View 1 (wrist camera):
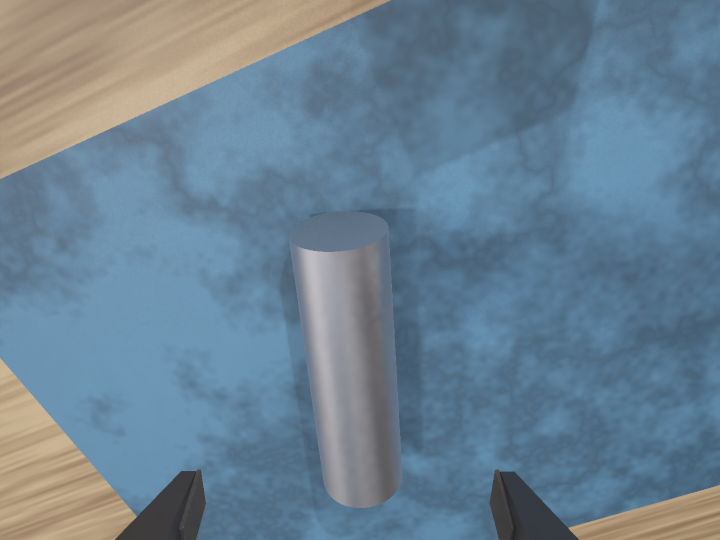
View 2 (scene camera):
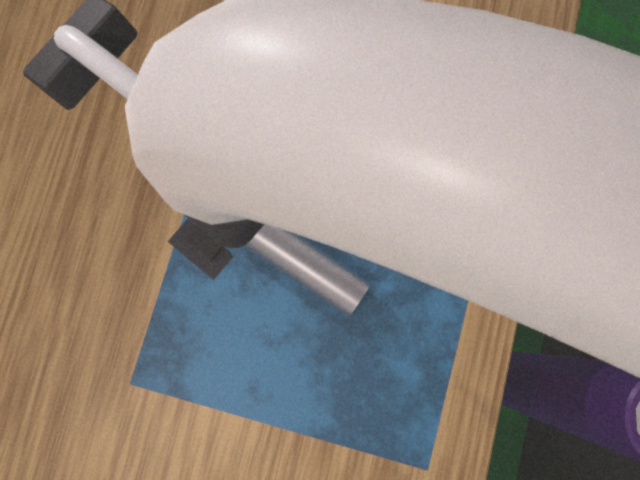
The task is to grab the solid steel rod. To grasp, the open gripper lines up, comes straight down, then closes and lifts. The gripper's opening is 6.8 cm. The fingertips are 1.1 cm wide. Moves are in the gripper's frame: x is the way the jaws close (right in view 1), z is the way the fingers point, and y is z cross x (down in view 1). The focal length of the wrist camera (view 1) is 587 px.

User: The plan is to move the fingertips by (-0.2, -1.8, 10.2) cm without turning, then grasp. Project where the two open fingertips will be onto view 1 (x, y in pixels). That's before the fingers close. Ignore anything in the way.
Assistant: (255, 238) and (436, 239)

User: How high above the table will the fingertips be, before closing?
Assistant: 1.7 cm

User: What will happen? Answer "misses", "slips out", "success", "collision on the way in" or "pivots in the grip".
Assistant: pivots in the grip
